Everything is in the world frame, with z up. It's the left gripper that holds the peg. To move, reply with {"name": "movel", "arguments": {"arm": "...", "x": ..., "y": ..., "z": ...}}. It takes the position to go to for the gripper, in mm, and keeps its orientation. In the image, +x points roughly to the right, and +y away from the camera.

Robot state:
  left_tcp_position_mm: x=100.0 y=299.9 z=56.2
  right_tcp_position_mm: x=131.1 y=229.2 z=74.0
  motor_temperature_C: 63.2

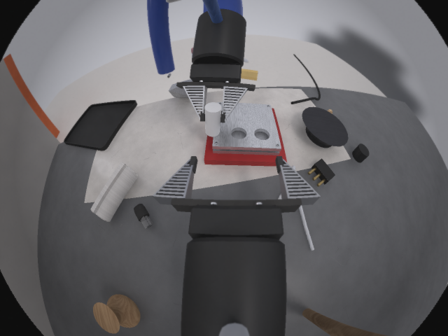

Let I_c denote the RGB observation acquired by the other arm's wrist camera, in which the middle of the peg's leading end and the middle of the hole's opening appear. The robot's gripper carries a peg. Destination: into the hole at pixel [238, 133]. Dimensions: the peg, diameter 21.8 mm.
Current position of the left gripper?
x=100.0 y=299.9 z=56.2
